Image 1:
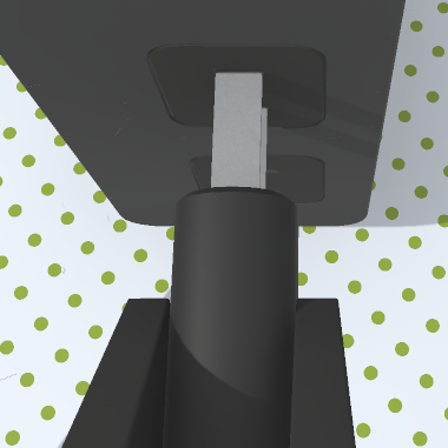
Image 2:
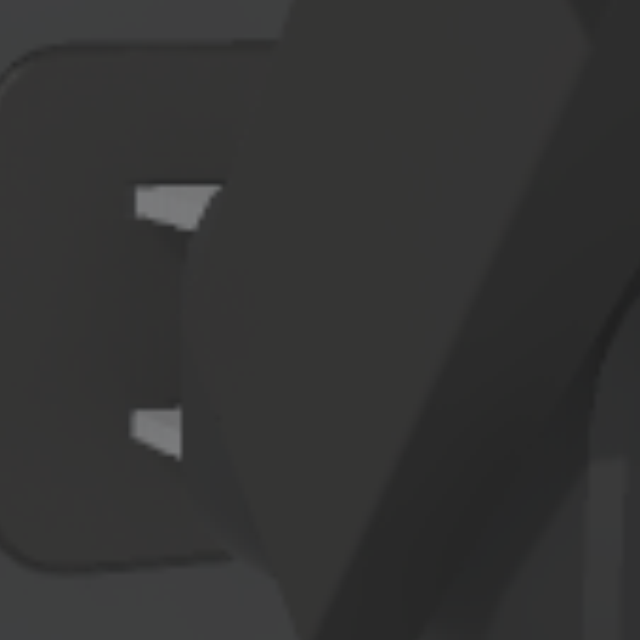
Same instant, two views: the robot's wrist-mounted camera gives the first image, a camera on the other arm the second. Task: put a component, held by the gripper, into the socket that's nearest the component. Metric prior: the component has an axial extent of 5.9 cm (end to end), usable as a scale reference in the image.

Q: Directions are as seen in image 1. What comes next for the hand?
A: It's lined up and straight, so guide it straight in.

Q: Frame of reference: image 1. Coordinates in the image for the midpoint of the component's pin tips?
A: [242, 91]

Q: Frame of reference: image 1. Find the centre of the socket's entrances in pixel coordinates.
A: [242, 90]

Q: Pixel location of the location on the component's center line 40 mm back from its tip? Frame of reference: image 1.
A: [234, 374]

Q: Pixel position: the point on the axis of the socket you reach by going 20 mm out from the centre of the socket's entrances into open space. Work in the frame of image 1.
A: [238, 224]

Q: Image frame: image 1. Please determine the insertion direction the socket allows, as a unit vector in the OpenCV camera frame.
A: [-0.01, -0.95, 0.32]

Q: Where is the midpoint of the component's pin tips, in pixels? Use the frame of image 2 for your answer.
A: [183, 309]

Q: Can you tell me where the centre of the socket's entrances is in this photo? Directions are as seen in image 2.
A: [182, 309]

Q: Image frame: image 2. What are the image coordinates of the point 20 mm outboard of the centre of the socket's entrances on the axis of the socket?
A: [336, 363]

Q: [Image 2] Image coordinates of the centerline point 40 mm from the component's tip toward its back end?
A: [535, 433]

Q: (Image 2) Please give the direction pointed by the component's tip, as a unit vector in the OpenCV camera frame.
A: [-0.40, -0.20, 0.89]

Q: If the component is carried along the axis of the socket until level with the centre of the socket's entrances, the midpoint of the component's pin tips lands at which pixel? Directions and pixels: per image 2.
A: [182, 309]

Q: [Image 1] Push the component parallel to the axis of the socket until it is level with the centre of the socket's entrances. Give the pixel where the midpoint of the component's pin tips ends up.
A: [242, 90]
